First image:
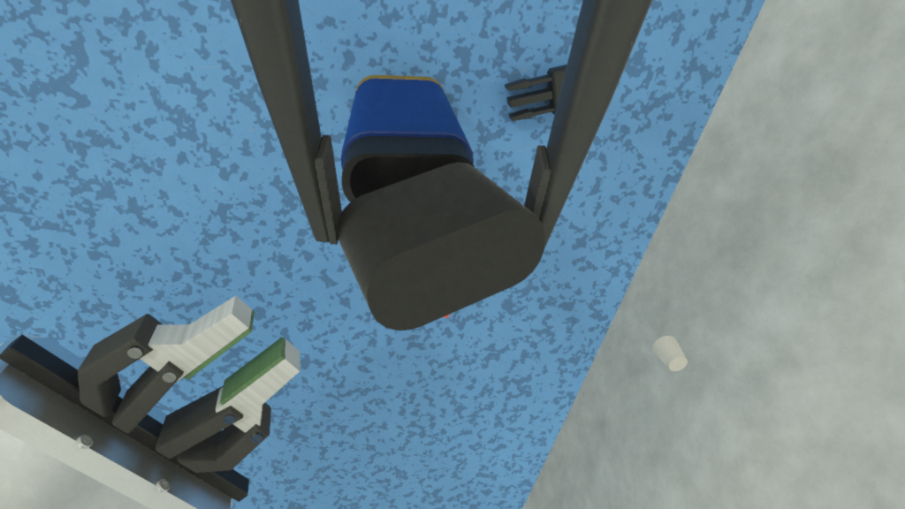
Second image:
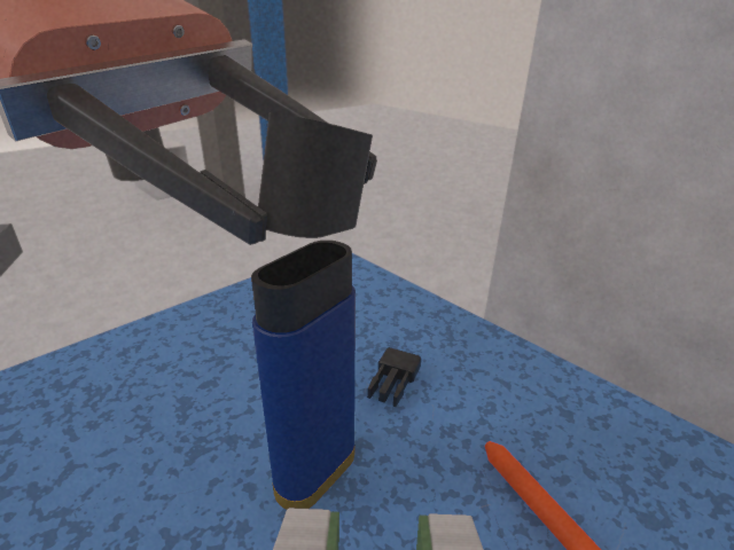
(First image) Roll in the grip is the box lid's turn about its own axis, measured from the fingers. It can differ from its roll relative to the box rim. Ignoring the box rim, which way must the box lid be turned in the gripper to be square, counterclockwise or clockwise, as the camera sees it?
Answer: It must be turned clockwise in the gripper.
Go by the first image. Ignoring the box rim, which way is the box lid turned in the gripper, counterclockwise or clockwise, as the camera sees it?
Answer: It's turned counterclockwise in the gripper.
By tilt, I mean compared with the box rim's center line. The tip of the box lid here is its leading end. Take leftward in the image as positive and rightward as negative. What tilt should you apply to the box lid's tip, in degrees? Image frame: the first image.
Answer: -16°
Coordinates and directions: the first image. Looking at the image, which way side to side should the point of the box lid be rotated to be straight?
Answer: Right
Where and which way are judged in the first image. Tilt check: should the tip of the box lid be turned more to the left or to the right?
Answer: right
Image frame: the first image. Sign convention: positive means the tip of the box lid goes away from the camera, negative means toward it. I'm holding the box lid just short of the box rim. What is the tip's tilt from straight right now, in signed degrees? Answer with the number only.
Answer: -2
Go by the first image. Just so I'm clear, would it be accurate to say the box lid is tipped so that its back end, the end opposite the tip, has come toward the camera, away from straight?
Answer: No
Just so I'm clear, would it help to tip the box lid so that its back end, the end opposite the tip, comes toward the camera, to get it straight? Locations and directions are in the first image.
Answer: Yes
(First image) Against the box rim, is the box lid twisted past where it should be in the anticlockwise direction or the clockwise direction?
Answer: anticlockwise
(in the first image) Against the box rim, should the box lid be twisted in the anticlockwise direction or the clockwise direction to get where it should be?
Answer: clockwise
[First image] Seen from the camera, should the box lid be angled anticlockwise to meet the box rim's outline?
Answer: No
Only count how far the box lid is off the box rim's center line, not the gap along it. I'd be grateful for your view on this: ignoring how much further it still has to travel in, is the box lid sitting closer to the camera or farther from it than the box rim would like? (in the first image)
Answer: farther
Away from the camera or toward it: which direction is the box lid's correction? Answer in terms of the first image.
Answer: Toward the camera.
